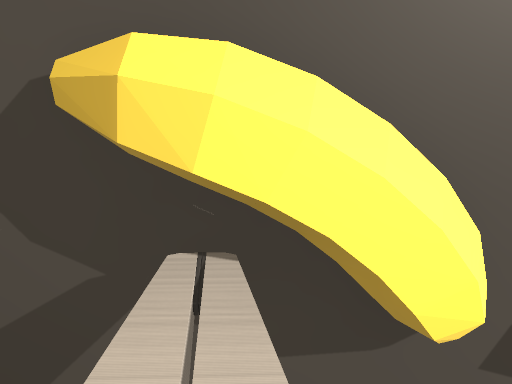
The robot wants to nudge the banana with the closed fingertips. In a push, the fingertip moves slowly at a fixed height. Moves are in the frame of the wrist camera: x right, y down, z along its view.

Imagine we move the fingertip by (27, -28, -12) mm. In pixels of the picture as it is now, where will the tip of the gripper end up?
(308, 148)

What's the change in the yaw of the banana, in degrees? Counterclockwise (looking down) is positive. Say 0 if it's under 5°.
-23

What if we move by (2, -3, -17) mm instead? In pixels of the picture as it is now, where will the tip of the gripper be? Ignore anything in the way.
(201, 257)

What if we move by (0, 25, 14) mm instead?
(208, 334)
